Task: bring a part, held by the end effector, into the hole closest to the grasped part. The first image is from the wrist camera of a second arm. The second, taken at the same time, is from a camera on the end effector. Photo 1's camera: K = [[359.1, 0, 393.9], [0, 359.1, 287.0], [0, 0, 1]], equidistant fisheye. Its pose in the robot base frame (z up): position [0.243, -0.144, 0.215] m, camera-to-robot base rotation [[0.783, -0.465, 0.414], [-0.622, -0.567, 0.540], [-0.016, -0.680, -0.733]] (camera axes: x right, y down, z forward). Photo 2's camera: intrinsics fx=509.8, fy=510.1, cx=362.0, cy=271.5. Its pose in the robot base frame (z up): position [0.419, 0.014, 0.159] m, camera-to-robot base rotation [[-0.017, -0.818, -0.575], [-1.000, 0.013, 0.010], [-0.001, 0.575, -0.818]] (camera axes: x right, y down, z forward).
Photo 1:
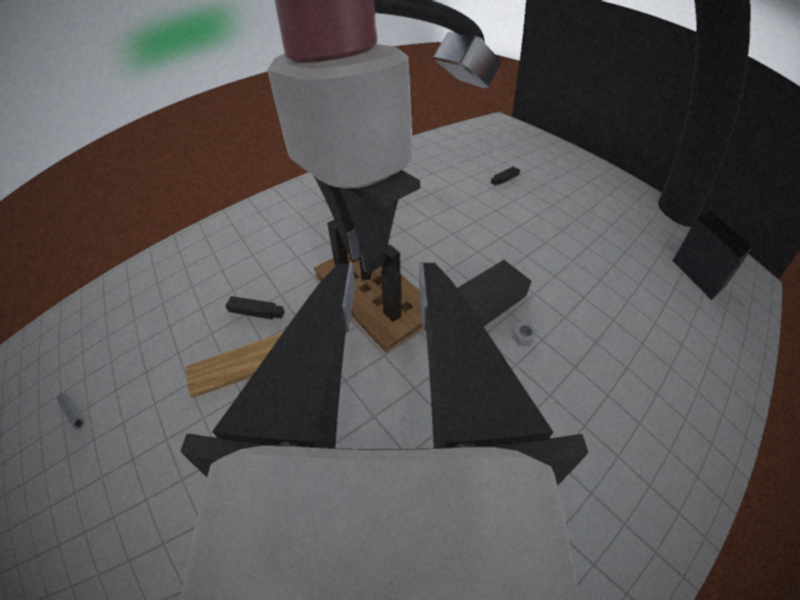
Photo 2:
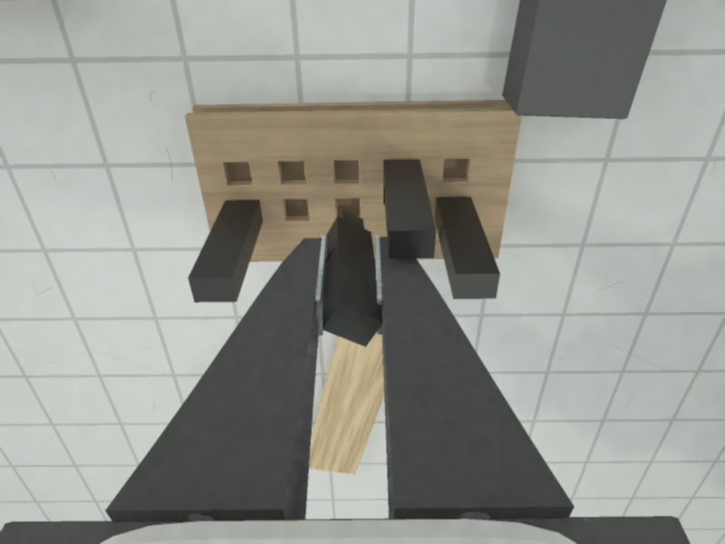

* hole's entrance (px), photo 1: [365, 288]
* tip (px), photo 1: [365, 276]
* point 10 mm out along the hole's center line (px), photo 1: [364, 279]
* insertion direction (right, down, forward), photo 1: [0.02, 0.68, 0.73]
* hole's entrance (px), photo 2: [348, 209]
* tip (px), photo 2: [347, 222]
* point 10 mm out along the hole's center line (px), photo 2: [347, 224]
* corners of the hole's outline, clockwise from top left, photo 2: [335, 198], [359, 198], [360, 219], [336, 220]
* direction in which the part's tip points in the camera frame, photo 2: [-0.05, -0.54, 0.84]
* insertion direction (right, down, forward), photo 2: [0.00, -0.58, 0.82]
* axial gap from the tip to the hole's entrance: 11.6 mm
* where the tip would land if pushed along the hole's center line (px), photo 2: [348, 205]
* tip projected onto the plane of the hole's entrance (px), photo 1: [366, 287]
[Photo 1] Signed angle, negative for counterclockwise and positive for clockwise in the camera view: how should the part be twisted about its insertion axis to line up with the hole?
-30°
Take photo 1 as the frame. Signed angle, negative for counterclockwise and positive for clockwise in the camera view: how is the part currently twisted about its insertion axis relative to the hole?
30°
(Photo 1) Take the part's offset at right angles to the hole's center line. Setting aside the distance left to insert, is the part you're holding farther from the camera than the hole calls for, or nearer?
Farther
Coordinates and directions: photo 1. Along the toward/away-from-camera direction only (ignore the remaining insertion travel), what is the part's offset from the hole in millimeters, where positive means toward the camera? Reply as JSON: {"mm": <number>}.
{"mm": -0.8}
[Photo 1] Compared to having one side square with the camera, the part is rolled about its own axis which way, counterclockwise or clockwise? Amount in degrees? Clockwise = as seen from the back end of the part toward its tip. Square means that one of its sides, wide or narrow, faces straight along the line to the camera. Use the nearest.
Hard to tell from this view: somewhere between 19 degrees clockwise and 16 degrees counterclockwise. A closer look or another angle would help.
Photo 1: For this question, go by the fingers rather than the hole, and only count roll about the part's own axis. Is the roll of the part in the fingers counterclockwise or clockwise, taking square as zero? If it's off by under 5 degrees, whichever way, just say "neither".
clockwise
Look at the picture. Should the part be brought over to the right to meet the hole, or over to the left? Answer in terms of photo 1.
left
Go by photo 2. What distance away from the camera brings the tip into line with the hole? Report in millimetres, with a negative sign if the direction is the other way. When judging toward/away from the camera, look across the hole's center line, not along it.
1.6
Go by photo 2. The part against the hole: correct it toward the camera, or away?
away
